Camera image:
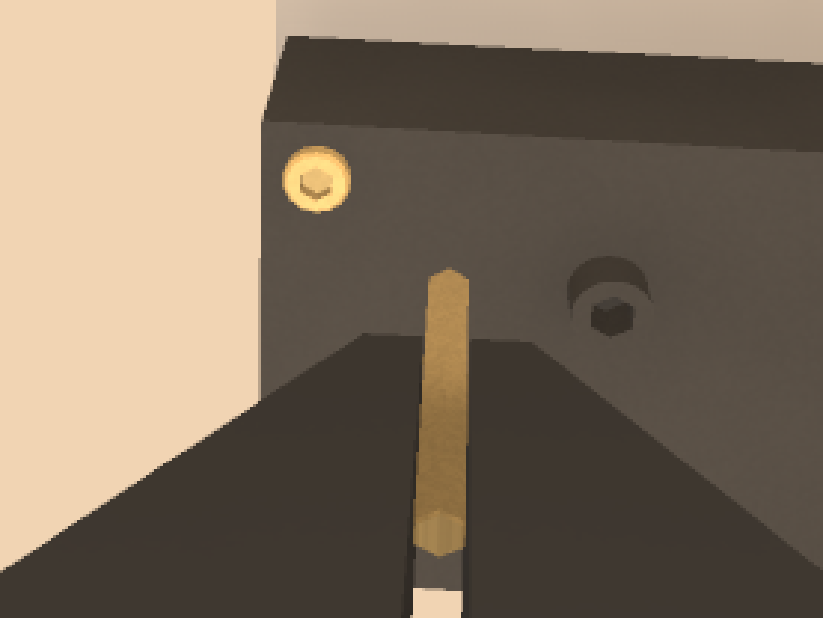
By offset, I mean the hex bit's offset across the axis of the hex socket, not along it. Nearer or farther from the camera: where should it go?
farther

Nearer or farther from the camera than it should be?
nearer

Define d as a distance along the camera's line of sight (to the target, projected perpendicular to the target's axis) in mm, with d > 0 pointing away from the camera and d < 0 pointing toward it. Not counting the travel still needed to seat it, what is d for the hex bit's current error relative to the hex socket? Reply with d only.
-10.4

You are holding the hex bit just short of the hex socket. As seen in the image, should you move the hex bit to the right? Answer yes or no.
Yes
